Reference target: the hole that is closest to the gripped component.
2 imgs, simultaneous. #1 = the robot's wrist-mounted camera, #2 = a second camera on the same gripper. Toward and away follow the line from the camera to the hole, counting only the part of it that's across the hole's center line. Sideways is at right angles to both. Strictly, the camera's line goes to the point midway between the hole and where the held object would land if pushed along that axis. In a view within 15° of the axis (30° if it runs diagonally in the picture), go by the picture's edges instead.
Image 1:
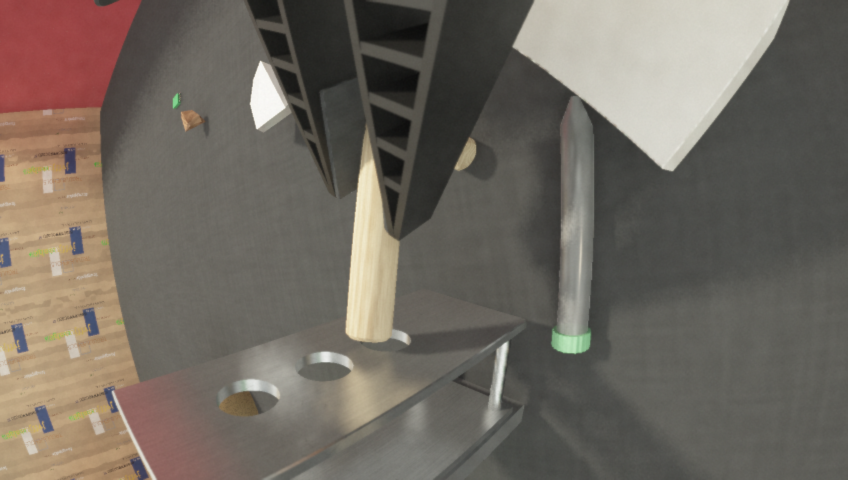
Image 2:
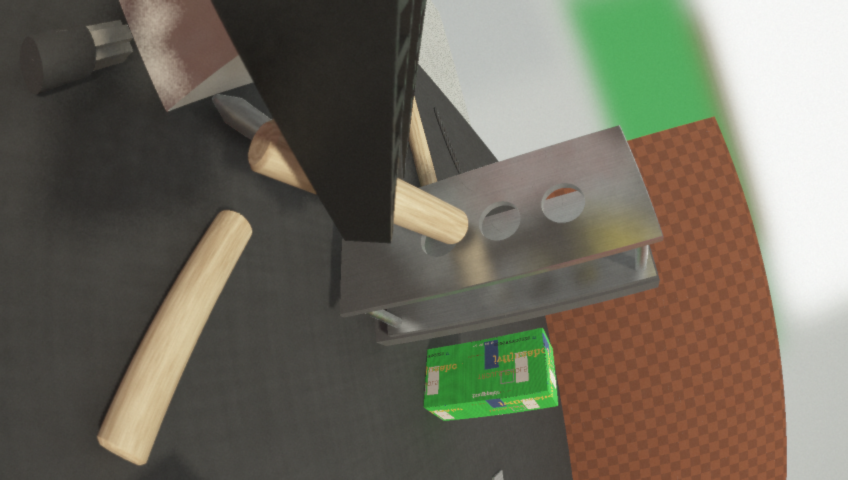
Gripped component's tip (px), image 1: (368, 337)
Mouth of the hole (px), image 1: (385, 339)
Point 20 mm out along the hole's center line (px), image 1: (386, 276)
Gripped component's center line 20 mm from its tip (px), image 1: (373, 268)
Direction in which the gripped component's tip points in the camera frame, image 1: [-0.09, 1.00, -0.03]
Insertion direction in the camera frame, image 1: [-0.05, 0.98, 0.22]
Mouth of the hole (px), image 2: (439, 237)
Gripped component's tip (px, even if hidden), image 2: (454, 227)
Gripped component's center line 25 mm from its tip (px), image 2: (409, 207)
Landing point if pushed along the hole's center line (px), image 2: (457, 230)
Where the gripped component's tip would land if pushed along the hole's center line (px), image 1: (368, 347)

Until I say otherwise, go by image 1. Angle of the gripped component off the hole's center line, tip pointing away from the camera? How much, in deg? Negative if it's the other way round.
-14

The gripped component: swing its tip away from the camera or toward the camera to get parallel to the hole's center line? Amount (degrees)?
Away, 14°

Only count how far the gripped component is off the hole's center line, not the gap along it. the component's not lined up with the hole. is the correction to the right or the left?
to the right

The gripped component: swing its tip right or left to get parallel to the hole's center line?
Right

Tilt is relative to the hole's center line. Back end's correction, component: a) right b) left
b

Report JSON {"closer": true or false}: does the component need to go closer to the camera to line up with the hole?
{"closer": false}

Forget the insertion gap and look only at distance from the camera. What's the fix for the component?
Move it away from the camera.
